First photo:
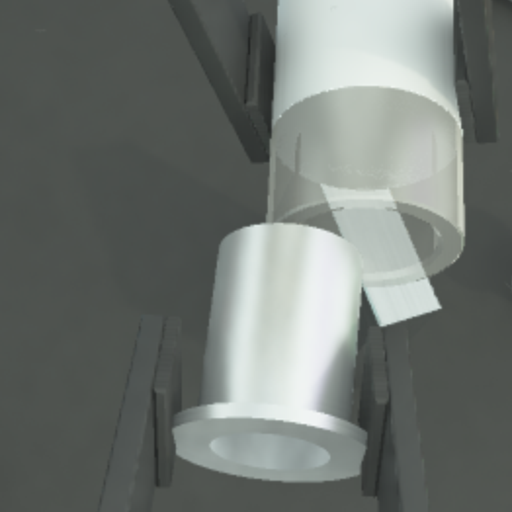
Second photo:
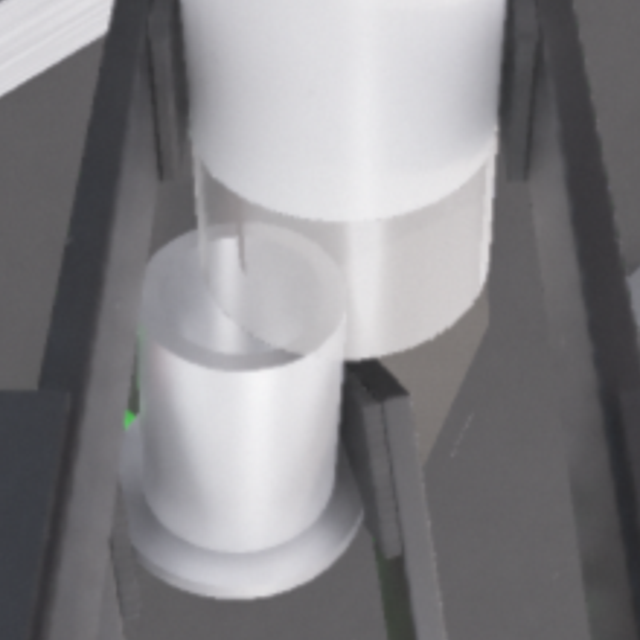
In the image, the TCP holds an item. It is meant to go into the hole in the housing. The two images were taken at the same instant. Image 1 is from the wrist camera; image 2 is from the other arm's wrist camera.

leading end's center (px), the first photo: (290, 258)
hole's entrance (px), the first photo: (364, 246)
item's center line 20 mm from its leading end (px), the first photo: (277, 382)
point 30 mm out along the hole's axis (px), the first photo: (361, 435)
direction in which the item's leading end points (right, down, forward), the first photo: [0.09, -0.92, 0.37]
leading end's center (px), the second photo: (242, 293)
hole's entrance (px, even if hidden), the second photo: (344, 252)
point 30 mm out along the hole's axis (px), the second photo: (345, 440)
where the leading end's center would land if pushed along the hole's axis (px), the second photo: (241, 274)
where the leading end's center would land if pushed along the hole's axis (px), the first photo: (291, 242)
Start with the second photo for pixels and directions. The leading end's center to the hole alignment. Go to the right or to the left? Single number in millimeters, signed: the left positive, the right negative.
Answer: -10.8
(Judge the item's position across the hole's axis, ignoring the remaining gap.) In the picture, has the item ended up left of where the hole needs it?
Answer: Yes
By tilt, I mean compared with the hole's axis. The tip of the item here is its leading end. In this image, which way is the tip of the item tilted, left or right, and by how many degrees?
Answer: Right, 3 degrees
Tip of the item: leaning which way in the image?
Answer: Right
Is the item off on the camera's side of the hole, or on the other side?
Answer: the camera's side
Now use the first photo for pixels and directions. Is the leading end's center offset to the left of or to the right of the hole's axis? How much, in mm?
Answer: left, 11.1 mm
